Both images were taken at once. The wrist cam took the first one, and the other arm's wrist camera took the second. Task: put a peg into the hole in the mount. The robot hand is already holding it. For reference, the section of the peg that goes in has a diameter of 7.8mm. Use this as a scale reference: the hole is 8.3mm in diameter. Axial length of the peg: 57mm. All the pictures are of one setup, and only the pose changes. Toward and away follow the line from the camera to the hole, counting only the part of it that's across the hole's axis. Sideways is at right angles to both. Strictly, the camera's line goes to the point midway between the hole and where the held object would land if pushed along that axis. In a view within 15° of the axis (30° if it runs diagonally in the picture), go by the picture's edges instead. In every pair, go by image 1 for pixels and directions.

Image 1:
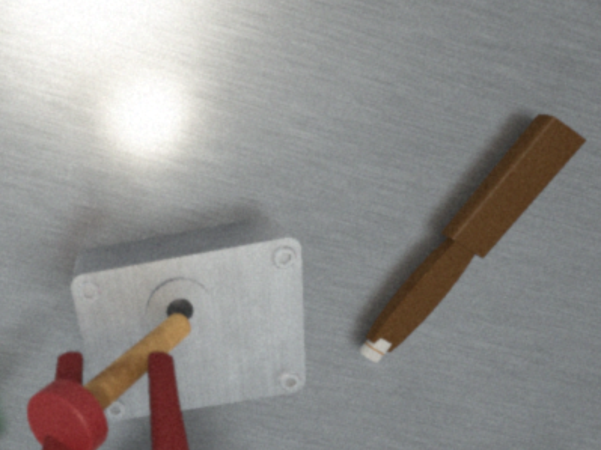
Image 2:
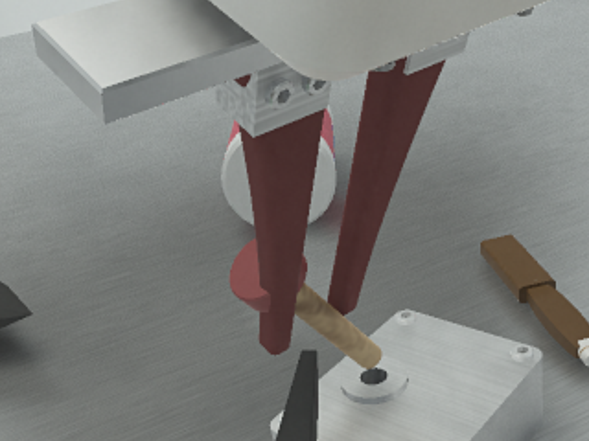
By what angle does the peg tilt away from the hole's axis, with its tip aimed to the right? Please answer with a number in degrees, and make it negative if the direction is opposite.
33.6
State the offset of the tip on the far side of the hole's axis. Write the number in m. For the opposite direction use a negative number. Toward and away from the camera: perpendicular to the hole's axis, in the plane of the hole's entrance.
0.0007
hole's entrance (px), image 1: (180, 311)

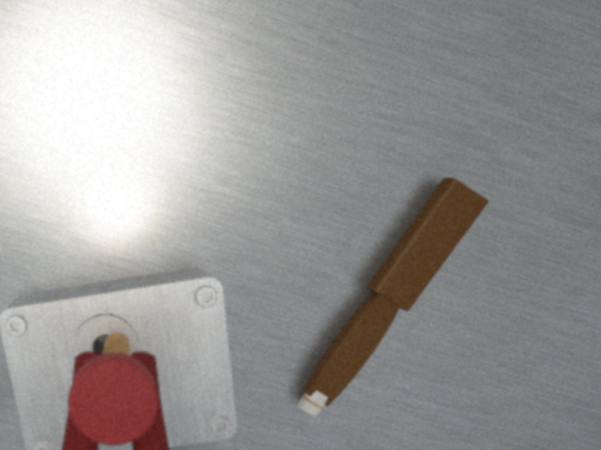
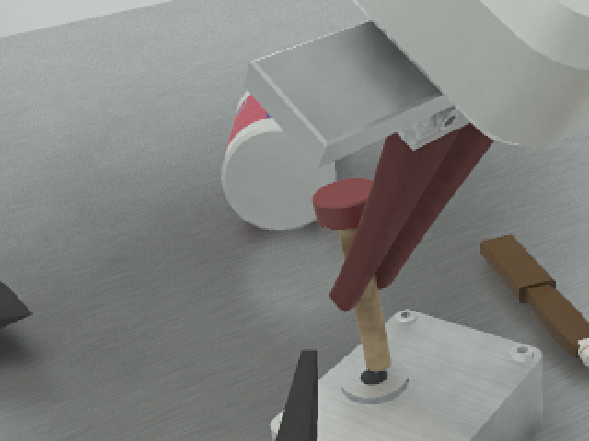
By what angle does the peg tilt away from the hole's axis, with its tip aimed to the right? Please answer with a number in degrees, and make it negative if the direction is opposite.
1.1
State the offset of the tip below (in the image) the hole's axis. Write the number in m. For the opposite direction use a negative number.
-0.0011
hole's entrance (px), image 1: (105, 347)

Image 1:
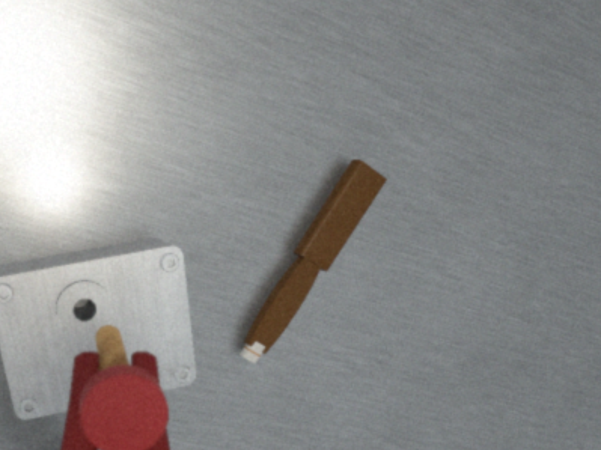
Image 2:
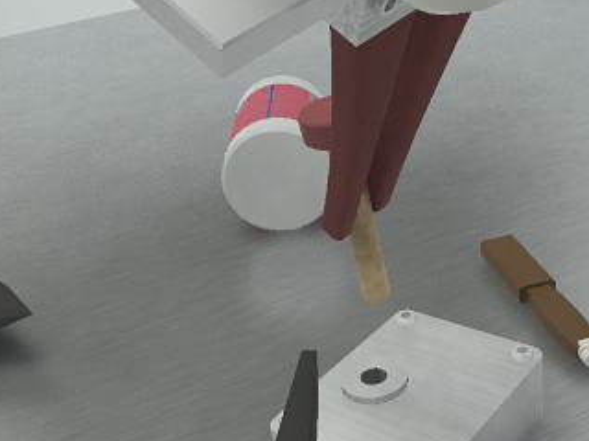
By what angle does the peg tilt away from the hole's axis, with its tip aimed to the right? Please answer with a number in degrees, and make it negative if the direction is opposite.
5.3
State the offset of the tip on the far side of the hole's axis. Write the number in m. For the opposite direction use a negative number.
0.0035
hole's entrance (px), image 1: (84, 309)

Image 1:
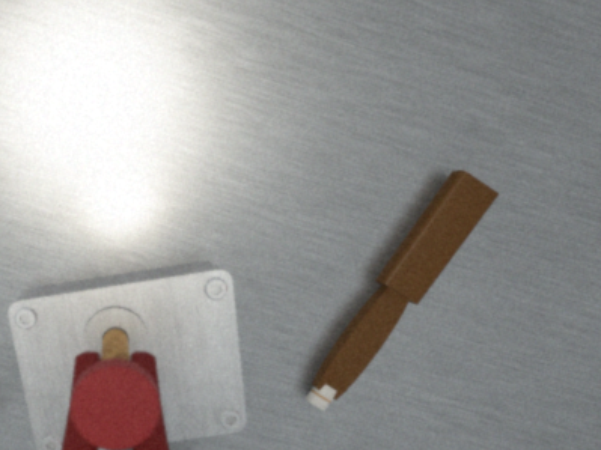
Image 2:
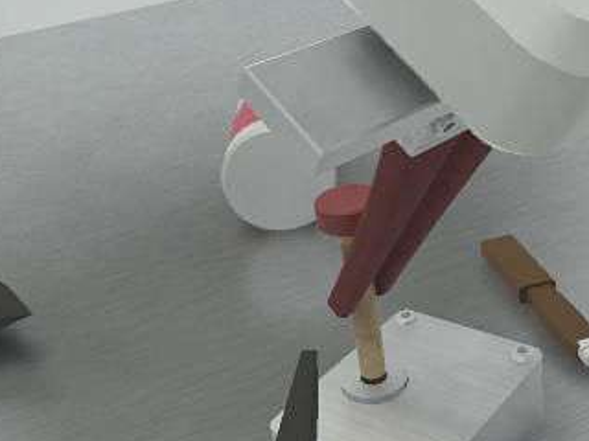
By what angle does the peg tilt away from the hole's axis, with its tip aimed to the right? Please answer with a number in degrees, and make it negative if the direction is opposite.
0.0
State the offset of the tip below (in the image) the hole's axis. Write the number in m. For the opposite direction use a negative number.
0.0000
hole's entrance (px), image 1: (115, 339)

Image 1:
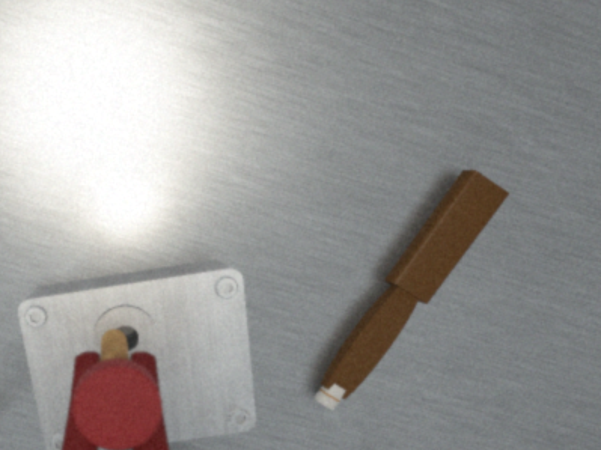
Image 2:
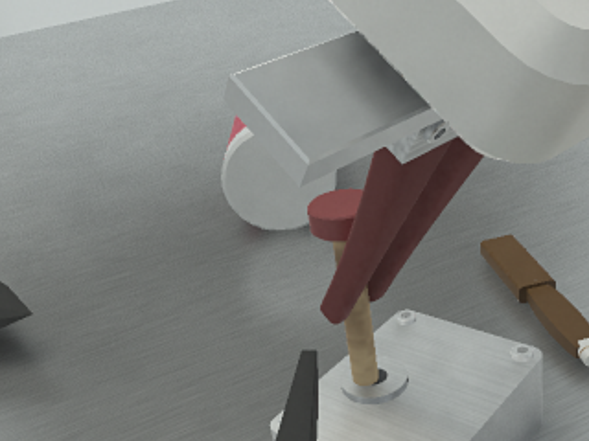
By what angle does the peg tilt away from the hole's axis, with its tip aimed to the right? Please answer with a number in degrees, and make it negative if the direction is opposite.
-0.9
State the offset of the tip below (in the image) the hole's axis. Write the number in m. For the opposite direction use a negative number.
0.0005
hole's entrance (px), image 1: (125, 338)
